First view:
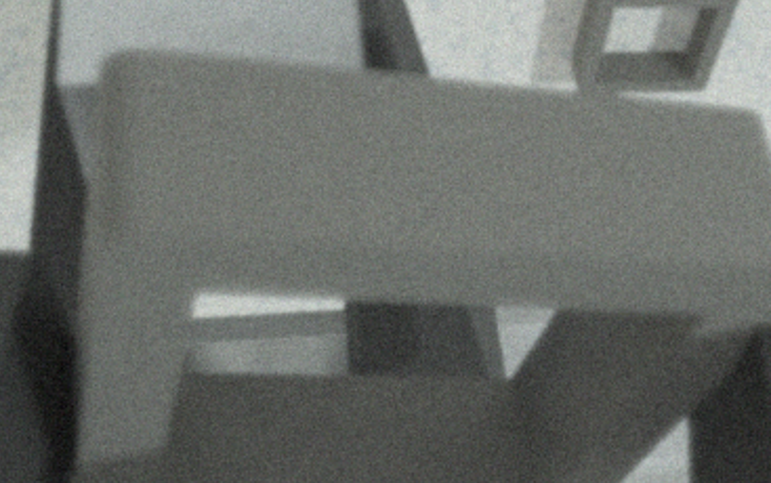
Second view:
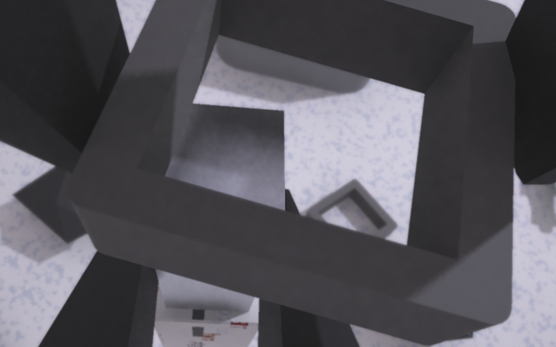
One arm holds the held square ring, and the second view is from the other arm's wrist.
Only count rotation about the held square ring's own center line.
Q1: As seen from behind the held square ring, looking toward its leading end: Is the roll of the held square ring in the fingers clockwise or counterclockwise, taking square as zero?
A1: clockwise
